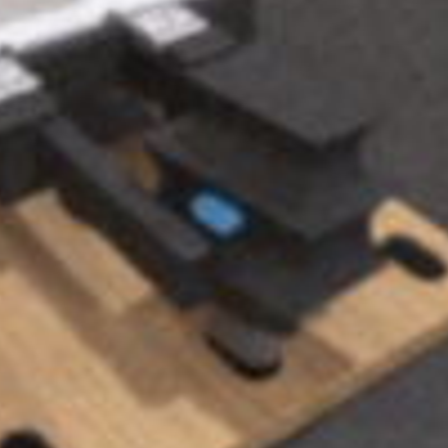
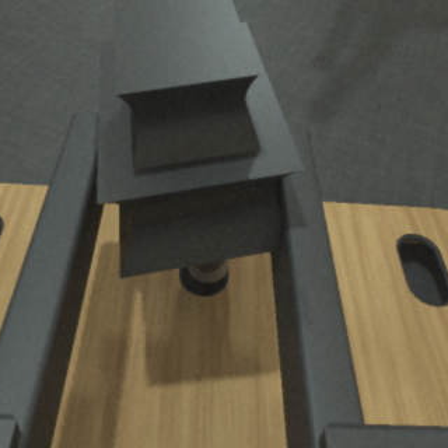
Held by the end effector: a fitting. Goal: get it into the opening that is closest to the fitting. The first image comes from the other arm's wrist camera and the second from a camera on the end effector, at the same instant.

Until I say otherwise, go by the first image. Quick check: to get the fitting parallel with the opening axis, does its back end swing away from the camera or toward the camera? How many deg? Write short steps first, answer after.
If it were straight, the fitting would be seen about 46° from end-on
It's seen about 52° from end-on
Its back end leans 52 - 46 = 6° away from the camera, so its tip points toward the camera
=> 6° toward

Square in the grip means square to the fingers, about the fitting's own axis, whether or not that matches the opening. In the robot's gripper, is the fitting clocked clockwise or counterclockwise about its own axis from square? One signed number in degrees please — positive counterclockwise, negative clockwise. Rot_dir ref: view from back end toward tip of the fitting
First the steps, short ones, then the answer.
Across its tip, its midline runs from [213, 322] to [272, 362]
Square in the fingers, that would run from [218, 320] to [267, 364]
So it's rolled about 9° counterclockwise
=> 9

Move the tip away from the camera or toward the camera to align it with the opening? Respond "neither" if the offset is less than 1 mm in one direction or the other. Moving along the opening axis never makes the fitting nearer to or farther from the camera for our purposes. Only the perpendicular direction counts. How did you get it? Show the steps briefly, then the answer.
The first image: tip at [242, 342], opening at [242, 351]
The second image: tip at [206, 250], opening at [204, 257]
Let g be the gap along the axis, d the offset away from the first image's camera, and s the offset to the right in the first image
s ≈ -0.1 mm
In the first image it looks 2.1 mm out along the axis: 0.71 g + 0.7 d = 2.1
In the second image it looks 1.8 mm out along the axis: 0.59 g - 0.66 d + 0.46 s = 1.8
Solving: g = 3.0 mm, d = -0.1 mm
=> neither

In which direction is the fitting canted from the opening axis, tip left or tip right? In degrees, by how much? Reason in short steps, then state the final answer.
Tip at [242, 342]
50 mm back along its center line: [271, 160]
If it were straight, that would be at [244, 170]
The difference has a component of 26.8 px right
At about 4.72 px/mm, that's 26.8 / 4.72 = 5.7 mm
Its back end leans asin(5.7 / 50) = 7° that way, so its tip points left
=> 7° left

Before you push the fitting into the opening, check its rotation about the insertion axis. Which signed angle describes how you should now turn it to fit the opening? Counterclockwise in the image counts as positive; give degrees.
-9°

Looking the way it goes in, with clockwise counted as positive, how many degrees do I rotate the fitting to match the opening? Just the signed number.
+9
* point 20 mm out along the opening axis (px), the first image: [243, 288]
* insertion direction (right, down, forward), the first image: [-0.08, 0.79, 0.61]
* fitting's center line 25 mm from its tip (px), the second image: [197, 182]
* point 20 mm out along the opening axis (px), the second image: [210, 205]
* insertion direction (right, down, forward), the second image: [-0.10, 0.77, 0.63]
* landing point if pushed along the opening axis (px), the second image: [205, 257]
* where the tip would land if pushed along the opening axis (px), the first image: [242, 351]
